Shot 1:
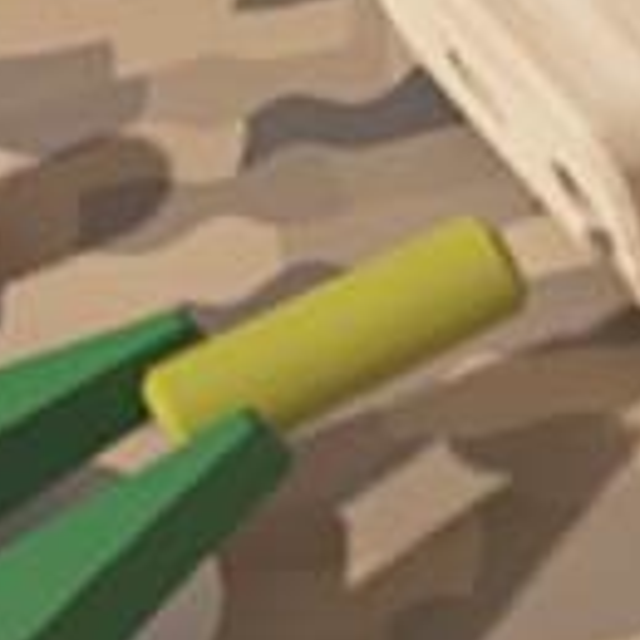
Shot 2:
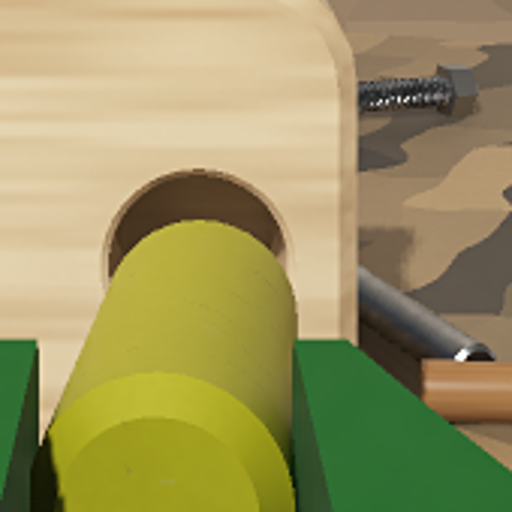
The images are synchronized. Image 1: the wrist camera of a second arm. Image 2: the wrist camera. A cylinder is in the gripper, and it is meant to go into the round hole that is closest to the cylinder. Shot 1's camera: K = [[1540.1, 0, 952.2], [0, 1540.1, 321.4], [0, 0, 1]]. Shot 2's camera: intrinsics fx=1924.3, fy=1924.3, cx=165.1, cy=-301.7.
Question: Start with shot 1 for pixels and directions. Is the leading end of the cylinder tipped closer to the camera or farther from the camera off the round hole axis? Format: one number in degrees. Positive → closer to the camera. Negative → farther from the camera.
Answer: -1
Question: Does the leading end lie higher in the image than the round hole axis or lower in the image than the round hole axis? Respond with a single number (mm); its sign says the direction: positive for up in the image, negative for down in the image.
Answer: -0.1
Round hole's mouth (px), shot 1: (583, 209)
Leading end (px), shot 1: (507, 258)
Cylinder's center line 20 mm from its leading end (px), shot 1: (378, 323)
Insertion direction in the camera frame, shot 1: [0.76, -0.56, 0.33]
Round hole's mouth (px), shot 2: (198, 266)
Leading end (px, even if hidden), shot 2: (202, 312)
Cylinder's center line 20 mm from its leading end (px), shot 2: (187, 379)
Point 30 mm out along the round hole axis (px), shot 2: (205, 384)
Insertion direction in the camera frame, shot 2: [0.00, 0.00, 1.00]
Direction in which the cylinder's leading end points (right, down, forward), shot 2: [0.07, 0.07, 0.99]
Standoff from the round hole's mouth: 13.1 mm
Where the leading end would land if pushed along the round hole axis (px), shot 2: (199, 266)
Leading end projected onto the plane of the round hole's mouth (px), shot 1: (583, 209)
